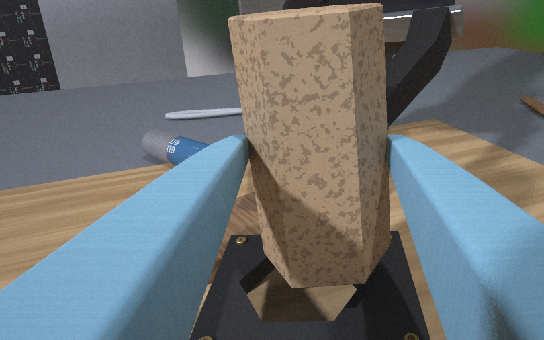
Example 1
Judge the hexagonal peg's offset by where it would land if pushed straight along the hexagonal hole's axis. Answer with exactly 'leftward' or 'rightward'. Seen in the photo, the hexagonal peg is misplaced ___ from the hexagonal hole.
rightward
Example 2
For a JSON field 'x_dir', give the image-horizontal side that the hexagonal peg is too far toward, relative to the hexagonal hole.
right
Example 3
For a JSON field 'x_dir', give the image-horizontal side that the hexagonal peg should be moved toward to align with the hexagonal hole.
left
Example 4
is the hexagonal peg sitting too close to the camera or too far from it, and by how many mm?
too far from the camera, 1.4 mm
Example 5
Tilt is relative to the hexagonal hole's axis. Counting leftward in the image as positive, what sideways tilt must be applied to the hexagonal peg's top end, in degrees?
-3°
